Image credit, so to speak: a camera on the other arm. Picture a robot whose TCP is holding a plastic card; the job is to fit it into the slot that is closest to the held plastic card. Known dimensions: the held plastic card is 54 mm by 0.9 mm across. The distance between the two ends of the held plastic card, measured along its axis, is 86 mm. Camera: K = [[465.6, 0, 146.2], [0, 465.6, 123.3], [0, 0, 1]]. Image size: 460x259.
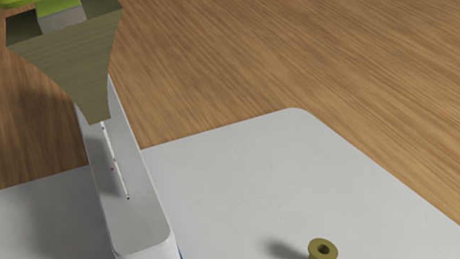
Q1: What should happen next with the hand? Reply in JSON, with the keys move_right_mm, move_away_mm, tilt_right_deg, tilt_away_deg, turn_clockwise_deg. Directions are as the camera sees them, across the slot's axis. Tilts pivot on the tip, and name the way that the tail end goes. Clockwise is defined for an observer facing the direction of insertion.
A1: {"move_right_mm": 0.0, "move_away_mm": 0.1, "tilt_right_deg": 1, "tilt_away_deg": 0, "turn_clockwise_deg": 0}
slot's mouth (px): (117, 167)
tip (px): (117, 166)
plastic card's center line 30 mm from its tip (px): (104, 128)
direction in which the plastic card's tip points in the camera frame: [0.21, 0.75, 0.63]
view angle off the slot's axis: 47°
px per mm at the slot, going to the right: 1.7
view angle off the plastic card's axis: 47°
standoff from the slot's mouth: 1 mm
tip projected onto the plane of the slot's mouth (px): (118, 167)
